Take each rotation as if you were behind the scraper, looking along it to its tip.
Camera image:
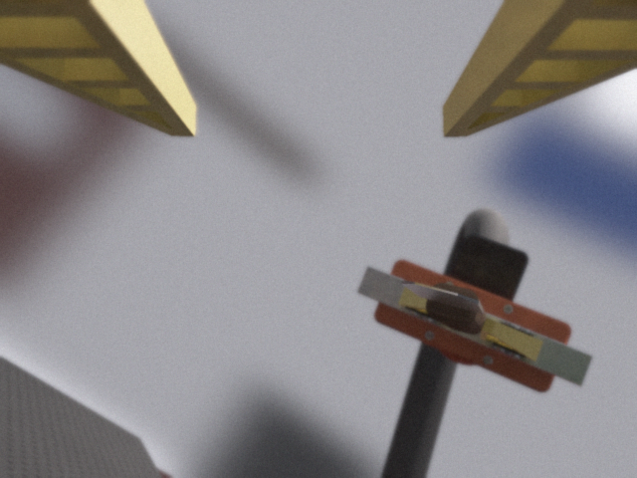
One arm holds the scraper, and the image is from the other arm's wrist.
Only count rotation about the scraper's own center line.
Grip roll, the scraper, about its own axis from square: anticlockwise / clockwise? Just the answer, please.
clockwise
